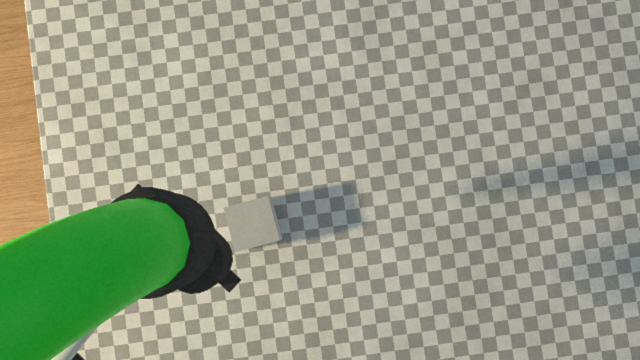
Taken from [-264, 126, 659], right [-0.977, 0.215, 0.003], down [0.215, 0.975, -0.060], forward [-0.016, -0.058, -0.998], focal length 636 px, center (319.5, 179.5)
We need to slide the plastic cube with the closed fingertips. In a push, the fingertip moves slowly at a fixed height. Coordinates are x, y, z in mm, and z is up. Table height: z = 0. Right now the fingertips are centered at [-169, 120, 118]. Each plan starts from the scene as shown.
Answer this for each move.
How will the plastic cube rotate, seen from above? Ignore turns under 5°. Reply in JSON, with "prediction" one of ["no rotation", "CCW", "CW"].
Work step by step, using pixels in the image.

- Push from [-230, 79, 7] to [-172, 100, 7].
Center of mass: [253, 223]
Path: [276, 180] to [225, 211]
Looking along the push, its line passes 26 mm right of the center of mass.
Pushing on the right turns it counterclockwise.
Answer: {"prediction": "CCW"}

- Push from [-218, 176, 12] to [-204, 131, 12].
Center of mass: [253, 223]
Path: [284, 275] to [261, 235]
The line of the push goes through the center of mass.
That leaves almost no lever to turn it.
Answer: {"prediction": "no rotation"}

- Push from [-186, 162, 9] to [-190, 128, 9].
Center of mass: [253, 223]
Path: [251, 268] to [248, 235]
Looking along the push, its line passes 8 mm left of the center of mass.
Pushing on the left turns it clockwise.
Answer: {"prediction": "CW"}

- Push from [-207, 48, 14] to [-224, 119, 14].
Center of mass: [253, 223]
Path: [247, 155] to [278, 219]
Looking along the push, its line passes 24 mm left of the center of mass.
Pushing on the left turns it clockwise.
Answer: {"prediction": "CW"}

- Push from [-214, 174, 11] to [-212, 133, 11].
Center of mass: [253, 223]
Path: [280, 274] to [270, 235]
Looking along the push, its line passes 12 mm right of the center of mass.
Pushing on the right turns it counterclockwise.
Answer: {"prediction": "CCW"}

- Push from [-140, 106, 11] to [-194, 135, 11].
Center of mass: [253, 223]
Path: [195, 224] to [252, 241]
Looking along the push, its line passes 18 mm right of the center of mass.
Pushing on the right turns it counterclockwise.
Answer: {"prediction": "CCW"}

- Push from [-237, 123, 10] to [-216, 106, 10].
Center of mass: [253, 223]
Path: [292, 220] to [268, 208]
Looking along the push, its line passes 20 mm right of the center of mass.
Pushing on the right turns it counterclockwise.
Answer: {"prediction": "CCW"}

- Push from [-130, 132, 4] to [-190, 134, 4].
Center of mass: [253, 223]
Path: [192, 251] to [249, 240]
Looking along the push, its line passes 16 mm right of the center of mass.
Pushing on the right turns it counterclockwise.
Answer: {"prediction": "CCW"}
